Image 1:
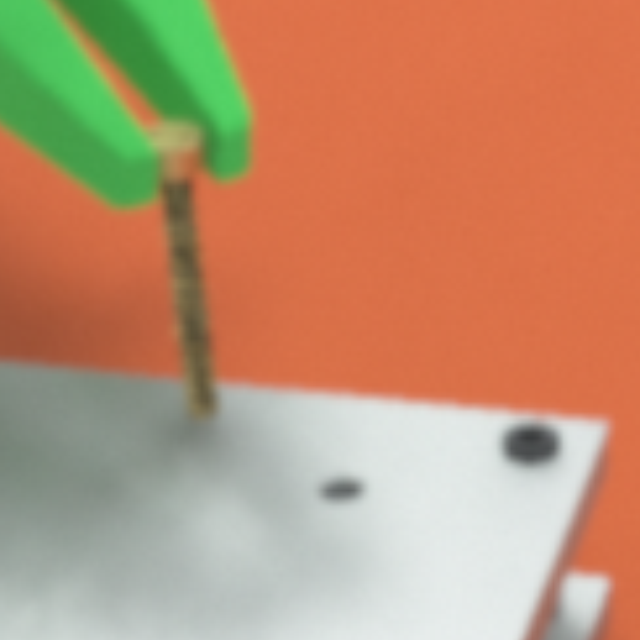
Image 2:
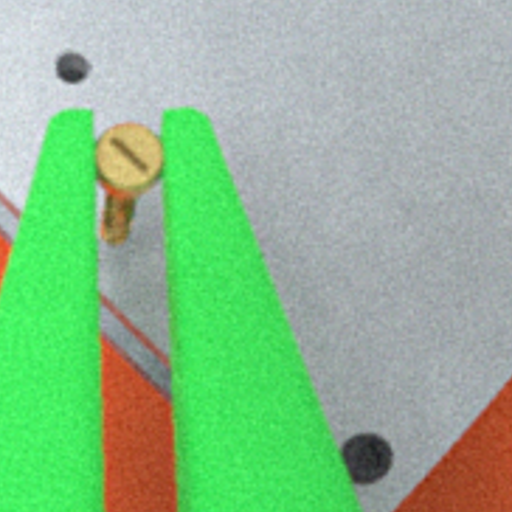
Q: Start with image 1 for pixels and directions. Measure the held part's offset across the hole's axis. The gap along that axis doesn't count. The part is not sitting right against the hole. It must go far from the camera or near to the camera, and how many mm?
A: Near to the camera, by 14 mm.

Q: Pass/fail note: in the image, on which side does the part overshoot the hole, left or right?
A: Left

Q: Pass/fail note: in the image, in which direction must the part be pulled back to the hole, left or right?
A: Right

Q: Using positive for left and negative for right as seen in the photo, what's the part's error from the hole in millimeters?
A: +11 mm
